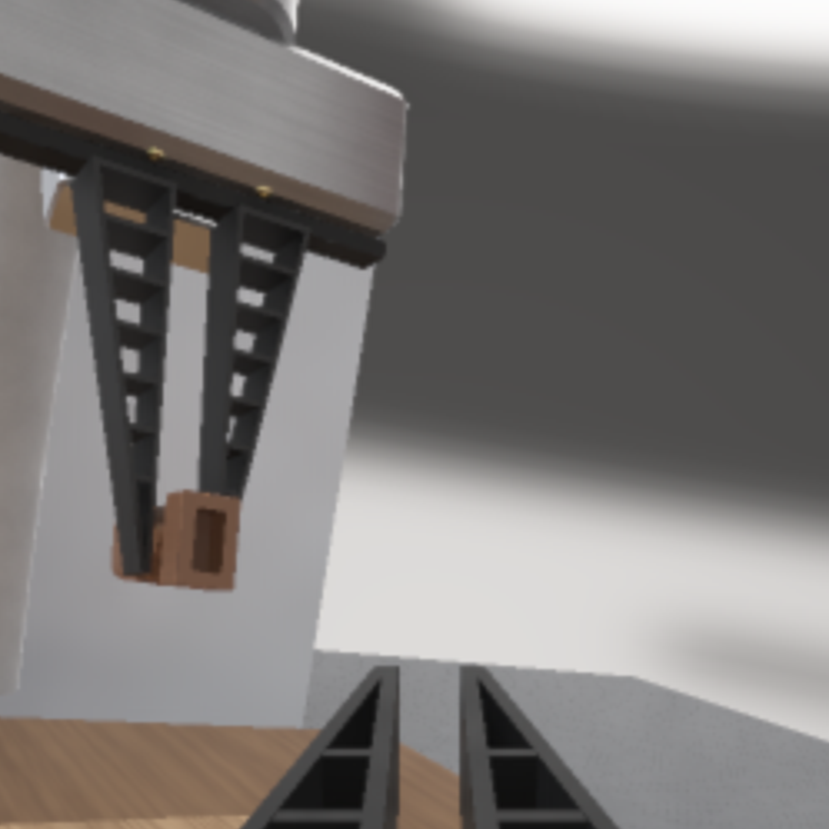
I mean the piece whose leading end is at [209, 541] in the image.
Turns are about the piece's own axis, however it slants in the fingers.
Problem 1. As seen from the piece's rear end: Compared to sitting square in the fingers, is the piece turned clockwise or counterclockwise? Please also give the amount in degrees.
0°
